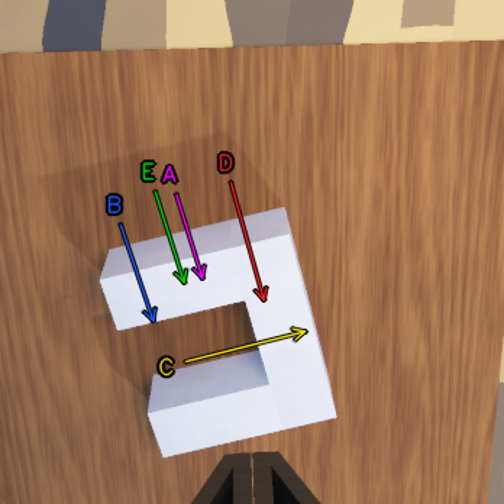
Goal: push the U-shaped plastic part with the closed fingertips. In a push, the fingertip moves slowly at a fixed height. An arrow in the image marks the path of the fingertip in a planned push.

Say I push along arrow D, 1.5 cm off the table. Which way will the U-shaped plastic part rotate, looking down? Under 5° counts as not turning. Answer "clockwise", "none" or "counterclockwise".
clockwise
